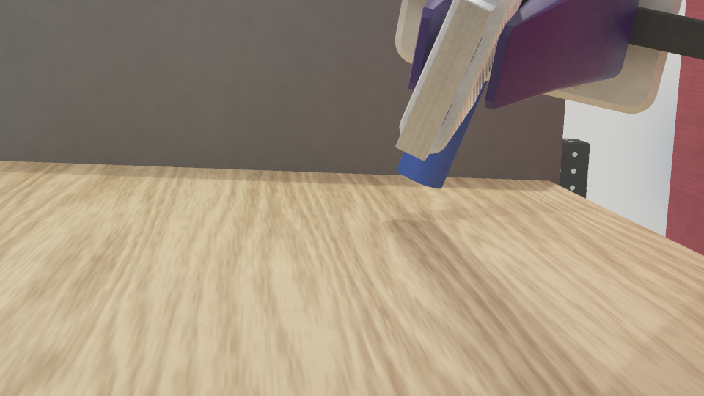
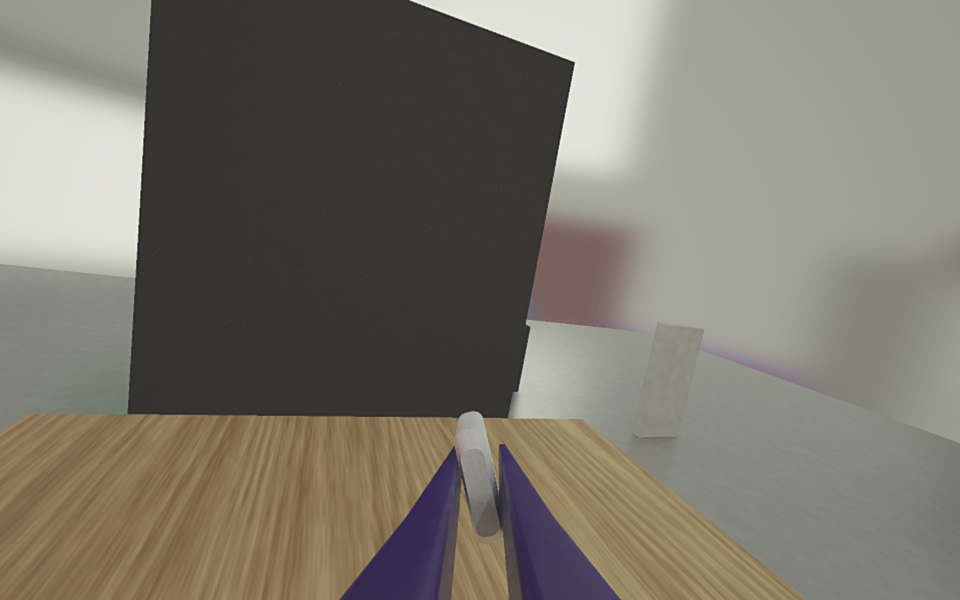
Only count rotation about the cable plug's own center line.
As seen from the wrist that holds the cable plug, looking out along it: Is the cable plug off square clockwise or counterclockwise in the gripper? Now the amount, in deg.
13° counterclockwise
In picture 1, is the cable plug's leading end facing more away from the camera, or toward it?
toward
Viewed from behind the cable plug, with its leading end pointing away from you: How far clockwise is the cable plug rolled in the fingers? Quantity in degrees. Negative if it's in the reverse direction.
-13
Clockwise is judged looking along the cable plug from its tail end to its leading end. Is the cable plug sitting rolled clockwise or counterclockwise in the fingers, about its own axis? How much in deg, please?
13° counterclockwise
